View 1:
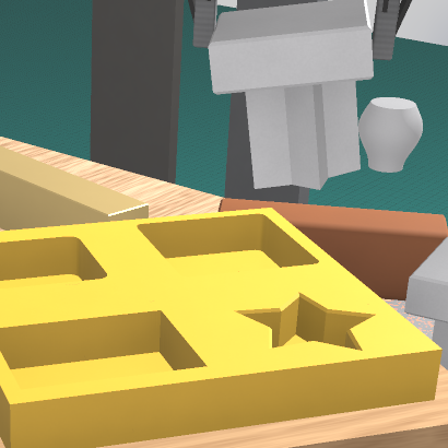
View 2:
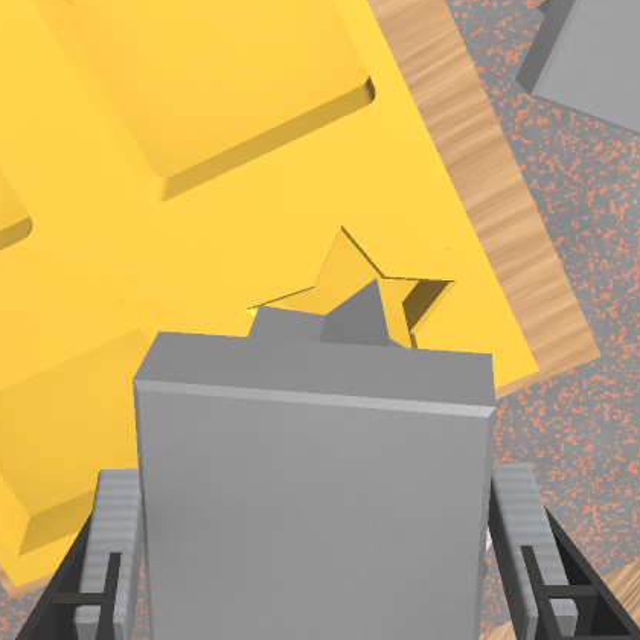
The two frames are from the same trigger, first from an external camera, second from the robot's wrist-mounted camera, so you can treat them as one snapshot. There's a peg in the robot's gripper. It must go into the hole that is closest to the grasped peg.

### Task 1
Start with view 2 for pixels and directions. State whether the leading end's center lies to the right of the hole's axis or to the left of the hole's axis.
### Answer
Left
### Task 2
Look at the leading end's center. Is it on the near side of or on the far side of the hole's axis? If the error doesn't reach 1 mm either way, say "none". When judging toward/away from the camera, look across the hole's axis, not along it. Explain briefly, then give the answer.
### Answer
View 2: leading end at [342, 364], hole at [354, 325]
View 1: leading end at [302, 174], hole at [308, 322]
Let g be the gap along the axis, d the offset away from view 2's camera, and s the offset to the right in view 2
s ≈ -3.7 mm
In view 2 it looks 6.7 mm out along the axis: 0.48 g + 0.88 d + 0.01 s = 6.7
In view 1 it looks 49.1 mm out along the axis: 0.91 g - 0.41 d + 0.07 s = 49.1
Solving: g = 46.3 mm, d = -17.6 mm
Final answer: Near side
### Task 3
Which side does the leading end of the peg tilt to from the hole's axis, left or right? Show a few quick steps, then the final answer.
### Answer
Leading end at [342, 364]
50 mm back along its center line: [309, 540]
If it were straight, that would be at [367, 546]
The difference has a component of 56.3 px left
At about 7.03 px/mm, that's 56.3 / 7.03 = 8.0 mm
Its back end leans asin(8.0 / 50) = 9° that way, so its leading end points right
Final answer: Right
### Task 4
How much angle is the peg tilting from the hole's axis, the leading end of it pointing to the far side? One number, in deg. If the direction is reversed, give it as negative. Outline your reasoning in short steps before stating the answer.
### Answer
If it were straight, the peg would be seen about 31° from end-on
It's seen about 30° from end-on
Its back end leans 31 - 30 = 1° to the near side, so its leading end points to the far side
Final answer: 1
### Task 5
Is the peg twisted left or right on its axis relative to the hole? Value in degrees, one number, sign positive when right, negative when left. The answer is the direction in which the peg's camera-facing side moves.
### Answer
26
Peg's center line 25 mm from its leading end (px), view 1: [296, 100]
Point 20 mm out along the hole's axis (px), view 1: [313, 267]
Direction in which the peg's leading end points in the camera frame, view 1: [0.13, 0.89, 0.44]
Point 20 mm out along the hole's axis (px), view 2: [362, 370]
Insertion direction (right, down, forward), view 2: [0.00, -0.35, 0.94]
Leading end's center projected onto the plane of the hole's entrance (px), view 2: [328, 259]
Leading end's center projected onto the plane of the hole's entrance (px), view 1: [290, 301]
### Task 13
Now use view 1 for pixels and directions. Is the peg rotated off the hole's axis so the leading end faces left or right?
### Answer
Right
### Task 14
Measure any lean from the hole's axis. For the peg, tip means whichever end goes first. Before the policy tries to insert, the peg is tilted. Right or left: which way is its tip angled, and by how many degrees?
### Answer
Right, 9 degrees
